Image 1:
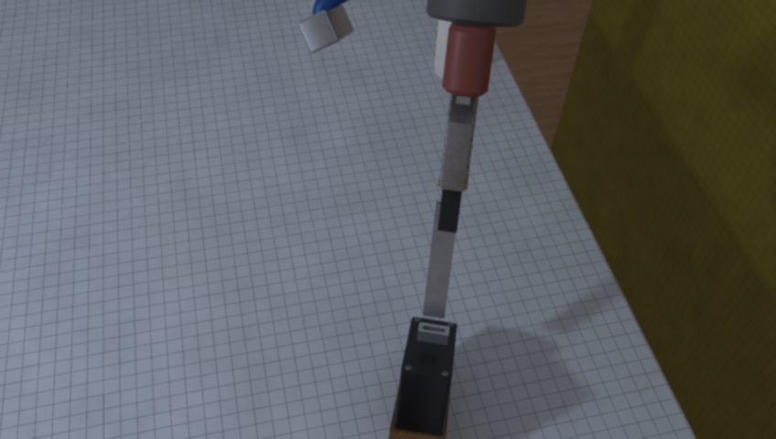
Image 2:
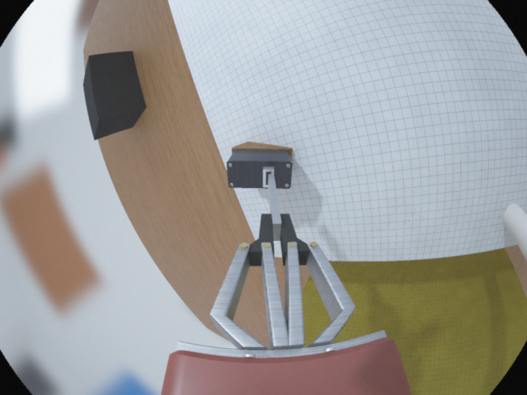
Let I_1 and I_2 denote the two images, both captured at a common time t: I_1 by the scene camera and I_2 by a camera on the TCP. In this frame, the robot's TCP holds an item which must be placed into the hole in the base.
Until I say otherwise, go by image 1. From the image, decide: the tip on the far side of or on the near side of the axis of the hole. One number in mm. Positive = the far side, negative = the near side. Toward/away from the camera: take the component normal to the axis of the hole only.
3
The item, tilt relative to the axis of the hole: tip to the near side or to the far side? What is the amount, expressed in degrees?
near side, 2.0 degrees
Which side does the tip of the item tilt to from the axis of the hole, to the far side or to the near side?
near side
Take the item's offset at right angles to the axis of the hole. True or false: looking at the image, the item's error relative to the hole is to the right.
False
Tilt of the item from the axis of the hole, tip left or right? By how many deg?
right, 0.9 degrees
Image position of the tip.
(433, 315)
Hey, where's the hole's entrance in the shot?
(434, 328)
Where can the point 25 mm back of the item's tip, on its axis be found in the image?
(437, 288)
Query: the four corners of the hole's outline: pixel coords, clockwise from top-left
(423, 324), (445, 327), (444, 332), (422, 328)
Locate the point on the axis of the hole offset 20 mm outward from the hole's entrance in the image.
(437, 307)
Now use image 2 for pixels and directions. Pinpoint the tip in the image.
(270, 180)
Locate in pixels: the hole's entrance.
(268, 178)
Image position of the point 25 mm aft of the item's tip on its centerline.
(271, 189)
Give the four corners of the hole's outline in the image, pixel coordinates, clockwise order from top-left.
(265, 172), (271, 172), (271, 185), (265, 185)
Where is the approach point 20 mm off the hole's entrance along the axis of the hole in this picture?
(268, 185)
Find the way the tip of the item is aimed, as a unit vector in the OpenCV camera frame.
[0.00, -0.49, 0.87]
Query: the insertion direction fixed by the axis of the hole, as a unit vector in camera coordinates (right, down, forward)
[0.03, -0.51, 0.86]
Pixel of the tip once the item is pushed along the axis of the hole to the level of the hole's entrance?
(270, 177)
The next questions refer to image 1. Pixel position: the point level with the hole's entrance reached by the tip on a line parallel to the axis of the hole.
(432, 326)
